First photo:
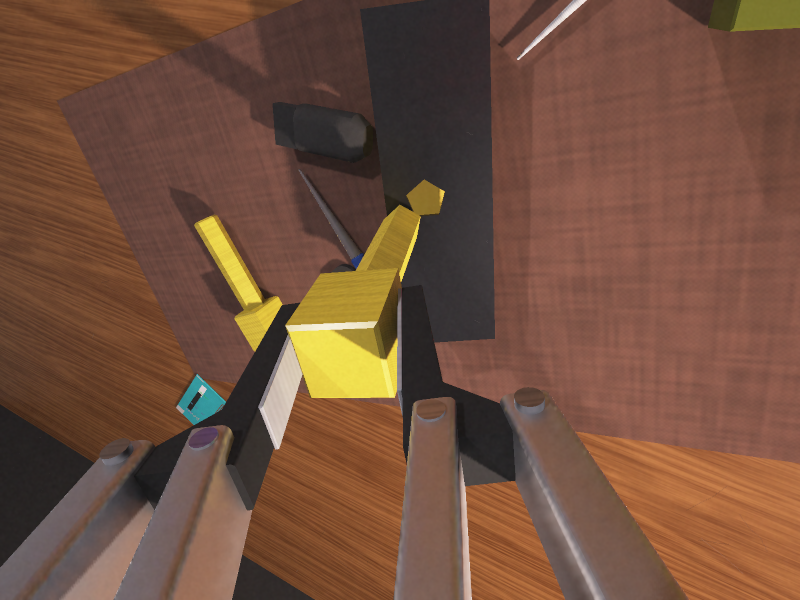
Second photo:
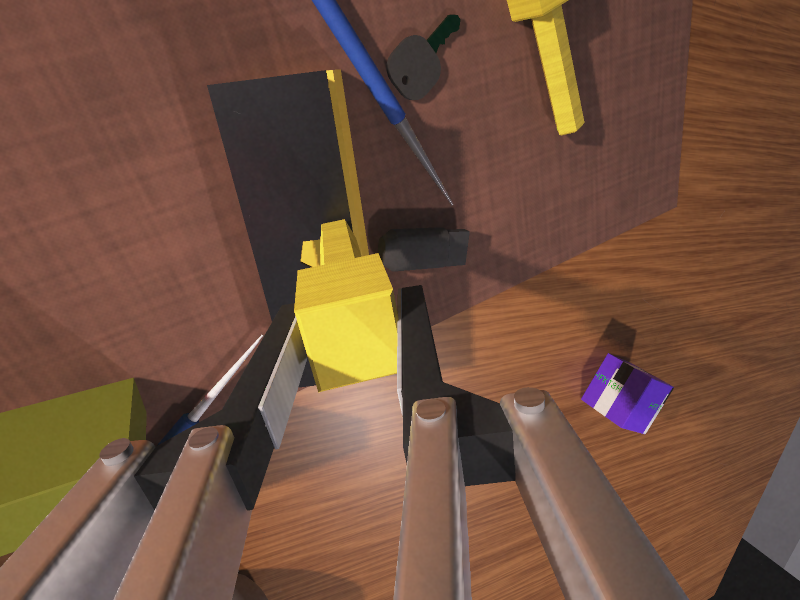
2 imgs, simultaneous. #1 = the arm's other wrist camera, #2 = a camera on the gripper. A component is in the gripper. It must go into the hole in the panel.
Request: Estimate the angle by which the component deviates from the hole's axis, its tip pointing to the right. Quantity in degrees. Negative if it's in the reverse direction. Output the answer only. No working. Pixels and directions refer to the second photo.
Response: -6
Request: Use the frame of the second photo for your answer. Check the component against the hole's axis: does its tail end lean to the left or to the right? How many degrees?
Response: right, 6 deg
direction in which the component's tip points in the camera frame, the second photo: [-0.17, -0.40, 0.90]
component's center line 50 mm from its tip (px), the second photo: (344, 281)
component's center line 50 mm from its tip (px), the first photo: (376, 284)
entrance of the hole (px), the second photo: (317, 255)
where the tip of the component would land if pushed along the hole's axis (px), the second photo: (337, 234)
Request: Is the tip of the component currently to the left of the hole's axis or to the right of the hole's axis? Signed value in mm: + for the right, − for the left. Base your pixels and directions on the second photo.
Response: +5.5
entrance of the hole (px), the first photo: (425, 199)
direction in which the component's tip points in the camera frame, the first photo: [0.17, -0.51, 0.84]
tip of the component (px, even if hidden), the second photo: (336, 236)
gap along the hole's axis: 2.1 mm
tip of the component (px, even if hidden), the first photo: (403, 222)
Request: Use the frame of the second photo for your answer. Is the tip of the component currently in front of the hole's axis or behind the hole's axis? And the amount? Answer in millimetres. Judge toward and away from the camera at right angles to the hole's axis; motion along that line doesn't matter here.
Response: in front, 10.9 mm
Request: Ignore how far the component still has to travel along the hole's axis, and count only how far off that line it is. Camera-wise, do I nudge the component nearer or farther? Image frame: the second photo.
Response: farther
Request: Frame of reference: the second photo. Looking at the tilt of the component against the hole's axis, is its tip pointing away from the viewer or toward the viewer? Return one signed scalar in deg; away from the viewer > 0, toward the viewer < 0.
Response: +5
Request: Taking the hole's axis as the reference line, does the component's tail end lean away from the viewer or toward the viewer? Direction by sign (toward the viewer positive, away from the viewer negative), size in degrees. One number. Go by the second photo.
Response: +5
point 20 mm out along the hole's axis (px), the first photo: (425, 216)
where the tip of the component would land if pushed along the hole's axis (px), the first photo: (403, 220)
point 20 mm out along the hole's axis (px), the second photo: (311, 274)
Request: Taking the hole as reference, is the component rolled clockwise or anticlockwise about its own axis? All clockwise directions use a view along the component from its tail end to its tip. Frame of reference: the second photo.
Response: anticlockwise
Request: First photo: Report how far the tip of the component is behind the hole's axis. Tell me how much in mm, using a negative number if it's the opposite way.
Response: +9.1
